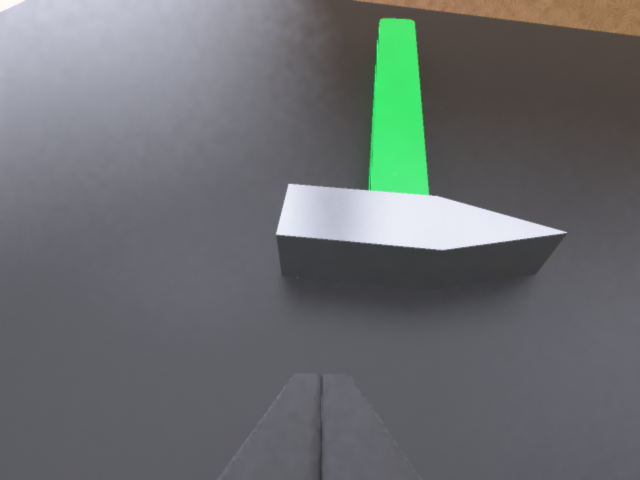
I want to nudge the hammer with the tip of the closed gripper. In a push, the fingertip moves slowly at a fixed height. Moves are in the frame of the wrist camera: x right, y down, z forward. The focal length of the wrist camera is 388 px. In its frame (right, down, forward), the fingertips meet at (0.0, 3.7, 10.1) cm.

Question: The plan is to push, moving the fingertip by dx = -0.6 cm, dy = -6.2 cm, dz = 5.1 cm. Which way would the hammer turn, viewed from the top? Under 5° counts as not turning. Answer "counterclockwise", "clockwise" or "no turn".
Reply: clockwise

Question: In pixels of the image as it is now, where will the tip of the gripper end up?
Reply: (306, 176)

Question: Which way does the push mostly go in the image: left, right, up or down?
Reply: up

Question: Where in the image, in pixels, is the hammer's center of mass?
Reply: (389, 220)

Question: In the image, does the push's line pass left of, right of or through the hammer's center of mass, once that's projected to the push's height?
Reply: Left of it

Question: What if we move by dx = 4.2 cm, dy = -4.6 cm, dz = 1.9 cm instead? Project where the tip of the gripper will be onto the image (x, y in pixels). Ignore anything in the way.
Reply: (457, 211)

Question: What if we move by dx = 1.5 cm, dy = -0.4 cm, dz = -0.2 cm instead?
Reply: (380, 369)
